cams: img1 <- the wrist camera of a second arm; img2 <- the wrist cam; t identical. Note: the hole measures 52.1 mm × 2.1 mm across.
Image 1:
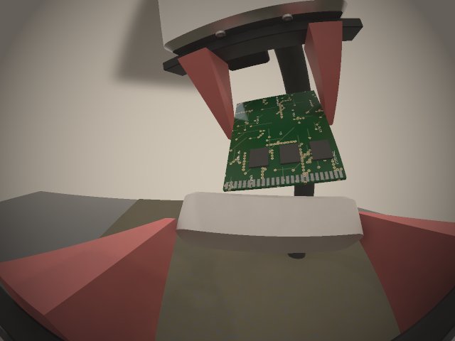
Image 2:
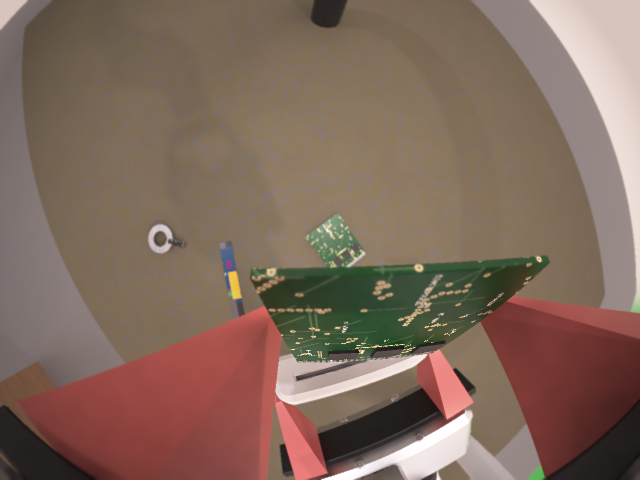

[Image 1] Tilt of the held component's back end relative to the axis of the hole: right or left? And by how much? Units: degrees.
Right, 1 degree
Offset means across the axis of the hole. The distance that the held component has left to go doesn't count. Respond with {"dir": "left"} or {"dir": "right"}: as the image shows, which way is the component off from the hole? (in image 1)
{"dir": "right"}
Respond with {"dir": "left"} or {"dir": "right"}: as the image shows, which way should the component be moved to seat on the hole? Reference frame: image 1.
{"dir": "left"}
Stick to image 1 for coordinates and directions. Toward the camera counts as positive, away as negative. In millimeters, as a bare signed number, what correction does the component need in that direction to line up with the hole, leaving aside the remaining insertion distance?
-1.3
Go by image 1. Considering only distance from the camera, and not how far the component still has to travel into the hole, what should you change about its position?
Move it farther from the camera
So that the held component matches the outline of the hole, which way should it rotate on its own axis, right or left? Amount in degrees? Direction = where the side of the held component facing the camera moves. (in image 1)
Right, 15 degrees
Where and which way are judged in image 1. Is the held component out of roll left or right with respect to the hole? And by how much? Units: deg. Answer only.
Left, 15 degrees
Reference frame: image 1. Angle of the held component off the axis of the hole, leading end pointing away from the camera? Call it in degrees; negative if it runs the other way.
3
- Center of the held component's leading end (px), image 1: [283, 185]
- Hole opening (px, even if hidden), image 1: [278, 204]
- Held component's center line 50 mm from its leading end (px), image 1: [277, 111]
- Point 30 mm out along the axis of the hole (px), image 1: [275, 149]
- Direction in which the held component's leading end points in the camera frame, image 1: [-0.13, 0.80, -0.58]
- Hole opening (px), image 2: [359, 360]
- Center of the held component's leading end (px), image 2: [367, 358]
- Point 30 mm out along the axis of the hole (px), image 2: [367, 337]
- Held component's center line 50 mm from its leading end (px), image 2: [404, 310]
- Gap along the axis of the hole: 7.5 mm
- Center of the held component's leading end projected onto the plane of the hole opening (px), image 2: [365, 362]
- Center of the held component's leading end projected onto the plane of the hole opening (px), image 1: [284, 202]
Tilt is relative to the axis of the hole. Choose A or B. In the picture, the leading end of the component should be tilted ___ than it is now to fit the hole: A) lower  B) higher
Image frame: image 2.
A
